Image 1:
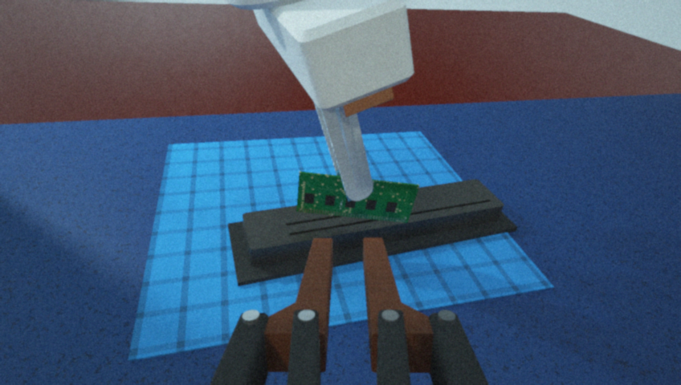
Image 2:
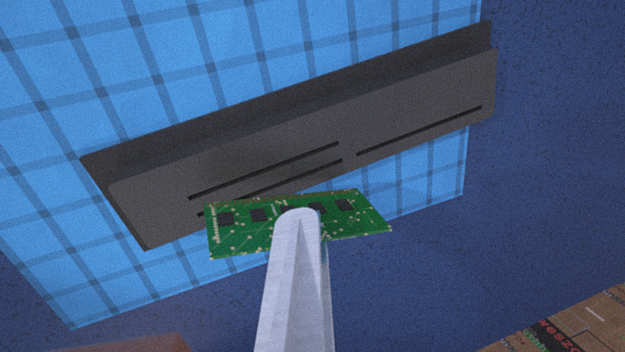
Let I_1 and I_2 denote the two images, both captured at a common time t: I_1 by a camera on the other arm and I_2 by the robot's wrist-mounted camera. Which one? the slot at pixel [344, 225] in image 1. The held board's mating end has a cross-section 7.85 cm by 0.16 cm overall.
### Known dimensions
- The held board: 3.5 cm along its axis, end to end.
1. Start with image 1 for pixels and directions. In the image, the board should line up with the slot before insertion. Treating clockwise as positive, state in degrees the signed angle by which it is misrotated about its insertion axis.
+20°
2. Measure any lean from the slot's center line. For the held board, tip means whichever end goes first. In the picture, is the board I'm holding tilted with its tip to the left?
Yes
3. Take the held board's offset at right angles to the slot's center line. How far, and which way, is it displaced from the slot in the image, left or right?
5.2 mm right
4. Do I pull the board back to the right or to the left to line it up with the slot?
left
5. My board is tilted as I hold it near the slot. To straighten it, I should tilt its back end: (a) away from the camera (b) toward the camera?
a
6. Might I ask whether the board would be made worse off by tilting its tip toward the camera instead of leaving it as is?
No
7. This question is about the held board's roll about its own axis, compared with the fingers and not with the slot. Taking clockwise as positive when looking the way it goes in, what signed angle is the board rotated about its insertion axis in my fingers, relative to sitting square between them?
20°
